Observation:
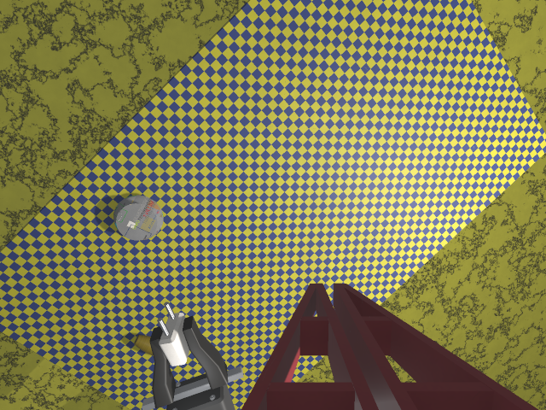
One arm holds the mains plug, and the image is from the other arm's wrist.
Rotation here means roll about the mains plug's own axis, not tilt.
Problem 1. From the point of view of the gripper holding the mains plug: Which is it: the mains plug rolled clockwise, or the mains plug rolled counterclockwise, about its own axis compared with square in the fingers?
Counterclockwise
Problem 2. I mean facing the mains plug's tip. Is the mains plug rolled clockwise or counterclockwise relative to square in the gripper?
Clockwise
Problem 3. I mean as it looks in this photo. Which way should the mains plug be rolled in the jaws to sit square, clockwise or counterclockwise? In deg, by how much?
Counterclockwise, 15°
